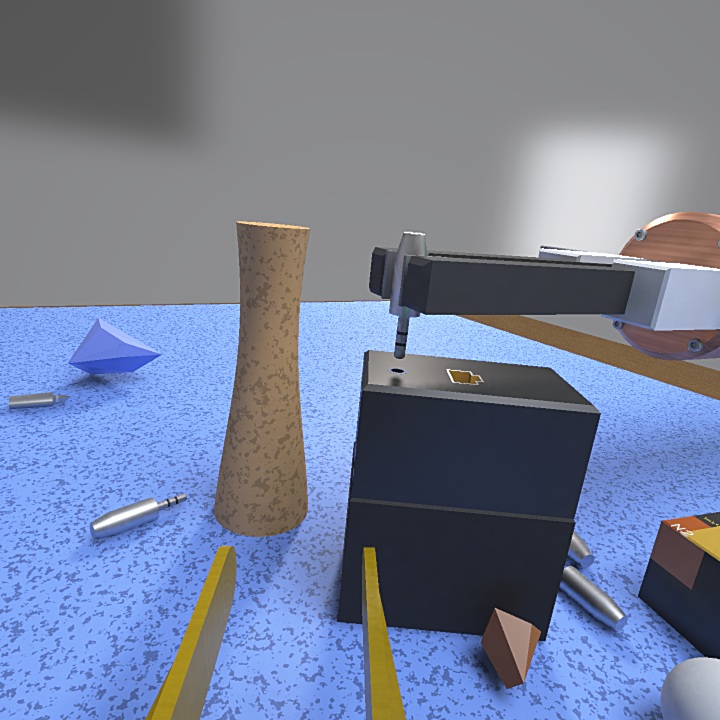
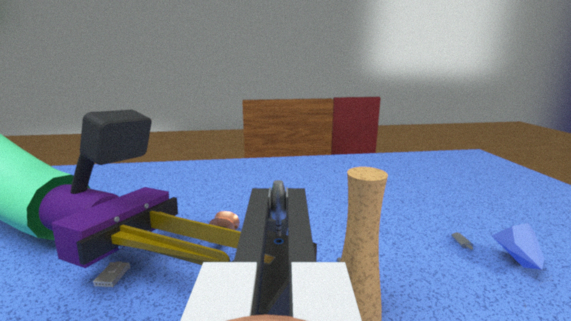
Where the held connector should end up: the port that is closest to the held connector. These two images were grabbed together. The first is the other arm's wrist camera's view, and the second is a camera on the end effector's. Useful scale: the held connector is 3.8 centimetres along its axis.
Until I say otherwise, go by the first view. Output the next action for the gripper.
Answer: It's lined up and straight, so guide it straight in.
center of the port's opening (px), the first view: (397, 370)
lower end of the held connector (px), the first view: (399, 357)
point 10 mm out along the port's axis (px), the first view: (401, 340)
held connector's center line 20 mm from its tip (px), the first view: (406, 294)
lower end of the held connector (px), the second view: (278, 235)
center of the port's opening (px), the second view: (278, 241)
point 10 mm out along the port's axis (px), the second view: (278, 227)
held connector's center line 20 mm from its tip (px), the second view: (278, 208)
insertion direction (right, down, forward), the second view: [0.00, 0.95, 0.31]
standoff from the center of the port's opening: 4.3 mm
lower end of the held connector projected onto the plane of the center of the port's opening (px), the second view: (278, 241)
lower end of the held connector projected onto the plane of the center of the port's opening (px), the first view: (397, 370)
